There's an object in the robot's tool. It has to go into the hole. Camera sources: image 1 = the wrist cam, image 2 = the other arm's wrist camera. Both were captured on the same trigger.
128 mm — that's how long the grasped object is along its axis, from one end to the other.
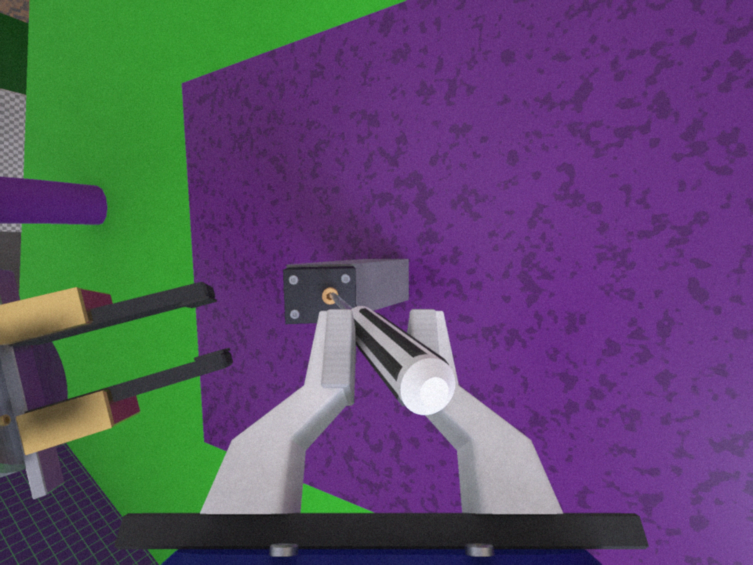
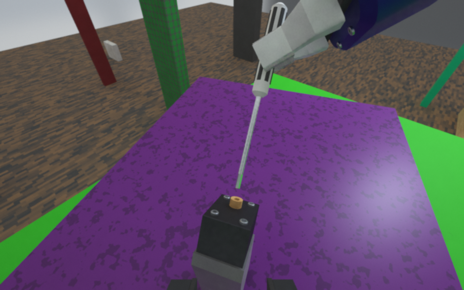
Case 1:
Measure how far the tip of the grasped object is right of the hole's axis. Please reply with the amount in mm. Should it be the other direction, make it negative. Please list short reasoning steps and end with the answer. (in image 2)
Tip at (237, 188), hole at (236, 198)
Gap along the axis ≈ 7.1 mm
Pushed straight in, it lands at (235, 197)
Its miss has a component of 1.8 px left
Scale that way ≈ 1.46 px/mm
Offset = 1.8 / 1.46 = 1.2 mm
Final answer: -1.2

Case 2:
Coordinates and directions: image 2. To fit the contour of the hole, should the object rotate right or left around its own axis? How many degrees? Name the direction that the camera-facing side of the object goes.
Can't tell exactly from this view: somewhere between 15° left and 21° right. A closer look or another angle would help.

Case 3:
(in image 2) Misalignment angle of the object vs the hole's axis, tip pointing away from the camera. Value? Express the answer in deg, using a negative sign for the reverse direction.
-8

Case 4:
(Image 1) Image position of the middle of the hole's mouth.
(330, 296)

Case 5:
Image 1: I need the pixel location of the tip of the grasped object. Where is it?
(332, 295)

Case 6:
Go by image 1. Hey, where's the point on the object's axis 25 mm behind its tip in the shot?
(340, 302)

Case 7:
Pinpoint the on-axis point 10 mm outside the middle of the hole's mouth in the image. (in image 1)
(329, 299)

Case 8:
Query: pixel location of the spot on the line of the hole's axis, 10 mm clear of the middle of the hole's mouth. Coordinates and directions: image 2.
(239, 185)

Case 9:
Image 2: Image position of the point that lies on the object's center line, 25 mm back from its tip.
(245, 152)

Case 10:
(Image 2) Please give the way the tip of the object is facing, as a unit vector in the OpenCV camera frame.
[-0.23, 0.97, 0.01]

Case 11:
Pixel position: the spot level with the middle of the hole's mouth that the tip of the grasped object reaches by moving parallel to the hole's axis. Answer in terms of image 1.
(332, 293)

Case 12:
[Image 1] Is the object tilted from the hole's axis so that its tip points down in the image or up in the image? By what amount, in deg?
0°
